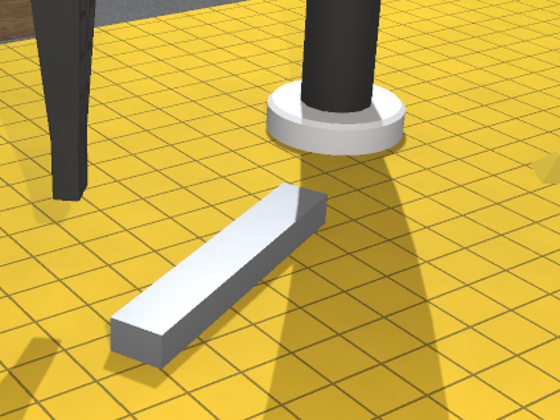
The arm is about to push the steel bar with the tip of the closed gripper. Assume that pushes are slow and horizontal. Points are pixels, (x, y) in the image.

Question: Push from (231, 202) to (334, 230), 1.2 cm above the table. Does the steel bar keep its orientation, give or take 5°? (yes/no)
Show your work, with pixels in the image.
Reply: In the image, it goes mostly right.
The center of mass is at (229, 264). Projected to the push's height, it's at (229, 259).
The push's line passes above the center of mass.
Pushing right, above the center of mass, turns it clockwise.
Answer: no
